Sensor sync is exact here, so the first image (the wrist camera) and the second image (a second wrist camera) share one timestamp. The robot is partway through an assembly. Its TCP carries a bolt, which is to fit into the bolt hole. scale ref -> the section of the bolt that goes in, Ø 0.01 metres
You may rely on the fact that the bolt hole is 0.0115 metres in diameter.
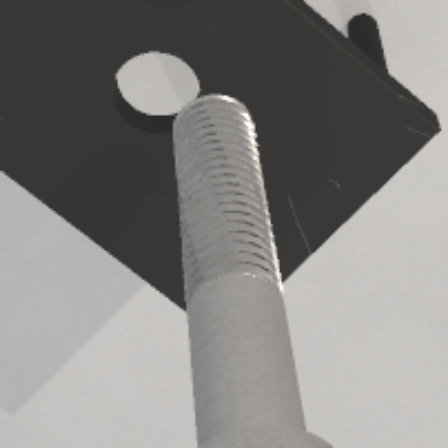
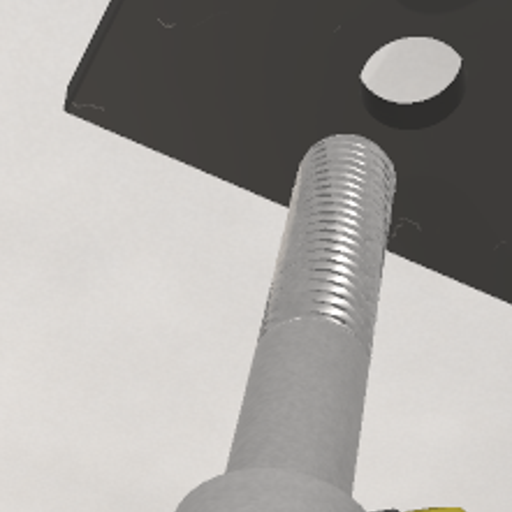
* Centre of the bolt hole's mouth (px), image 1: x=156, y=93
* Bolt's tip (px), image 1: x=213, y=126
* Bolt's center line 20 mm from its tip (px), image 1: x=226, y=232
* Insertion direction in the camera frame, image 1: [-0.01, -0.31, 0.95]
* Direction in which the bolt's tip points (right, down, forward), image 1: [-0.12, -0.45, 0.89]
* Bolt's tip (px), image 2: x=347, y=175
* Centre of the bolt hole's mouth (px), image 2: x=413, y=84
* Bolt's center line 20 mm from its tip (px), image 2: x=326, y=284
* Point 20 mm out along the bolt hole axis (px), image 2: x=428, y=200
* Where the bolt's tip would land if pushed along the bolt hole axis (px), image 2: x=342, y=108
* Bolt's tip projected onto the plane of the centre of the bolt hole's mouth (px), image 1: x=216, y=85
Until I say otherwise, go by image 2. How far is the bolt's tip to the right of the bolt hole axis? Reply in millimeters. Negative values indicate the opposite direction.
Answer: -7.7
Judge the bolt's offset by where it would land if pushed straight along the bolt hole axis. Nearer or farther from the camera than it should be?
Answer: farther
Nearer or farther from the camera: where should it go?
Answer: nearer
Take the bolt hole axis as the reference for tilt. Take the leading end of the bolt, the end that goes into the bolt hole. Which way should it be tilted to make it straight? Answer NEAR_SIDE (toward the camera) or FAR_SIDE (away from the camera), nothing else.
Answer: NEAR_SIDE
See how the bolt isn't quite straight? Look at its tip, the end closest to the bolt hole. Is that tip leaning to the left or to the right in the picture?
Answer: Right
